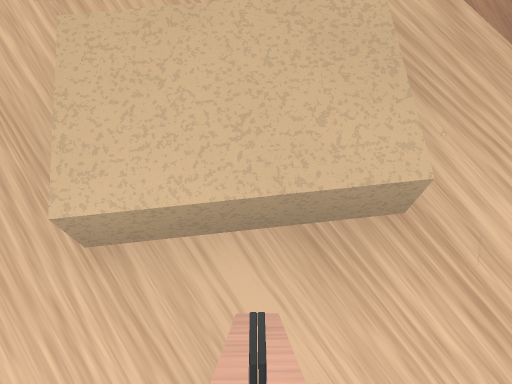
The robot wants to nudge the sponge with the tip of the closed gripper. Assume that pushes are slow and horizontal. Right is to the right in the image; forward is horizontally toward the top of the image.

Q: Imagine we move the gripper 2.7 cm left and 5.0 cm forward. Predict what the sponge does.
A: It slides, and turns clockwise by about 20° (seen from above).

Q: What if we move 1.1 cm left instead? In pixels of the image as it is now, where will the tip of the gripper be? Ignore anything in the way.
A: [213, 323]
